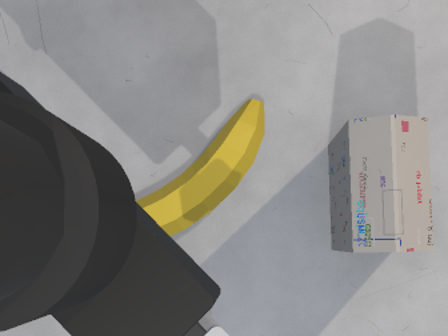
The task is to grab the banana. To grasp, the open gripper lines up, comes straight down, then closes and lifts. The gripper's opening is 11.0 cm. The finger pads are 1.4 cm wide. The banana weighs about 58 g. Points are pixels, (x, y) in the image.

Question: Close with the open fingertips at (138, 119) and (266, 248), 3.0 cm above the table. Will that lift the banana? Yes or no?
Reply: No
